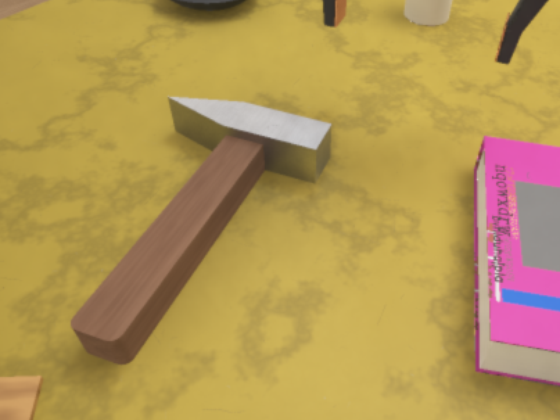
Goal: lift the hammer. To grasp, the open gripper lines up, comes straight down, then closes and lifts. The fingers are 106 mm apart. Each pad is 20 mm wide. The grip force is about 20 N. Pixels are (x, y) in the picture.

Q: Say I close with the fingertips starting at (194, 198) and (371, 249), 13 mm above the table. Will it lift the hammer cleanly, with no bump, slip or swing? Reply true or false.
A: false
